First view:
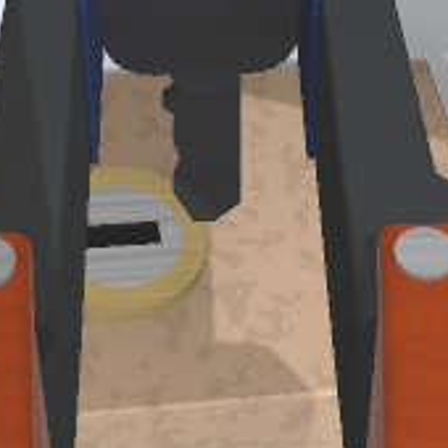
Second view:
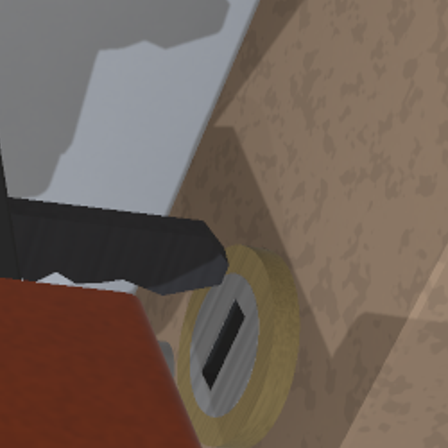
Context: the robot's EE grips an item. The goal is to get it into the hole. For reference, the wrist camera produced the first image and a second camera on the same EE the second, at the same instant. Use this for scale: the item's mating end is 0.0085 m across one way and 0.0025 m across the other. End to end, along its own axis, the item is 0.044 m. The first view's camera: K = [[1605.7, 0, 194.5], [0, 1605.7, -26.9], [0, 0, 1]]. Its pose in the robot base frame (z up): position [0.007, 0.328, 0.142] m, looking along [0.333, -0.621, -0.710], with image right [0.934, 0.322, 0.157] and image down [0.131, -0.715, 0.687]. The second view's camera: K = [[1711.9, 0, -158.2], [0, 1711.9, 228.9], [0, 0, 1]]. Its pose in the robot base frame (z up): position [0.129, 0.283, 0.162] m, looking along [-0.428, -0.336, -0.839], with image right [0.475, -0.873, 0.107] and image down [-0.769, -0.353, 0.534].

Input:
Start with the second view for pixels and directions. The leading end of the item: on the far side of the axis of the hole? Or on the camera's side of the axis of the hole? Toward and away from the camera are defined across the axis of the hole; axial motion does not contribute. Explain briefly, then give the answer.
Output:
The second view: tip at (222, 266), hole at (223, 345)
The first view: tip at (203, 212), hole at (120, 234)
Let g be the gap along the axis, d the offset away from the second view's camera, and s the offset downward in the second view
s ≈ -7.6 mm
In the second view it looks 1.2 mm out along the axis: 0.9 g + 0.44 d + 0.01 s = 1.2
In the first view it looks 9.3 mm across the axis (right is positive): -0.68 d - 0.73 s = 9.3
Solving: g = 4.1 mm, d = -5.5 mm
Final answer: camera's side

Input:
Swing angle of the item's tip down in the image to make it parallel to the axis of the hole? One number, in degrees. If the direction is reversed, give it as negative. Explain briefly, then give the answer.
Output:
Tip at (222, 266)
10 mm back along its center line: (122, 254)
If it were straight, that would be at (127, 249)
The difference has a component of 5.5 px down in the image
At about 10.48 px/mm, that's 5.5 / 10.48 = 0.5 mm
Its rear end leans asin(0.5 / 10) = 3° that way, so its tip points up in the image
Final answer: 3

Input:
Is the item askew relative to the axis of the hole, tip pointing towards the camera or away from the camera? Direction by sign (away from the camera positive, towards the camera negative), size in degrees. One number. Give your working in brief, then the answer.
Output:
If it were straight, the item would be seen about 64° from end-on
It's seen about 71° from end-on
Its rear end leans 71 - 64 = 7° away from the camera, so its tip points towards the camera
Final answer: -7

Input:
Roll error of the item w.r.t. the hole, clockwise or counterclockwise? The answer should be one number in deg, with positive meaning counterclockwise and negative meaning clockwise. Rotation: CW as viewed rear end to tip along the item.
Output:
-9
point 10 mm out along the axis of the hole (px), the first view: (126, 179)
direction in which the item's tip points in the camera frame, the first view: [0.02, 0.77, 0.64]
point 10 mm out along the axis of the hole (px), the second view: (131, 329)
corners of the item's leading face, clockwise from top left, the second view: (224, 247), (229, 265), (221, 284), (216, 267)
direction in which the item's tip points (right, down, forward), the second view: [0.99, 0.12, 0.11]
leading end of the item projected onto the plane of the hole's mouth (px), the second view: (260, 273)
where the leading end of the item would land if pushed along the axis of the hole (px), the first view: (200, 234)

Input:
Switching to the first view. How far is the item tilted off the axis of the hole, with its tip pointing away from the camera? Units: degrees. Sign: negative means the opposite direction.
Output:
-3

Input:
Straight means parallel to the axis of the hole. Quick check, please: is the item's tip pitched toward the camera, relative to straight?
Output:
Yes
